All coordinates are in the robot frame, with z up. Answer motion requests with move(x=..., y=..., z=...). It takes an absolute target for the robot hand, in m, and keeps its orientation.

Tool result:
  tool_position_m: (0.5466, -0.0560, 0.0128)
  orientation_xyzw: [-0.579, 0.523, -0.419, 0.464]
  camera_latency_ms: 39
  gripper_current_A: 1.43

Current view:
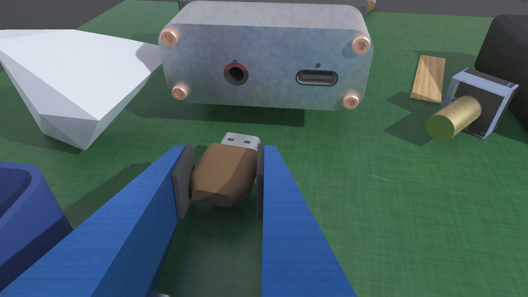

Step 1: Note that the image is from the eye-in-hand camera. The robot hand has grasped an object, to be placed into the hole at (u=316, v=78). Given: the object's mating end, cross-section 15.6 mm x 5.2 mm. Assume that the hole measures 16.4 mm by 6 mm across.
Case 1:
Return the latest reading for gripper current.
1.43 A
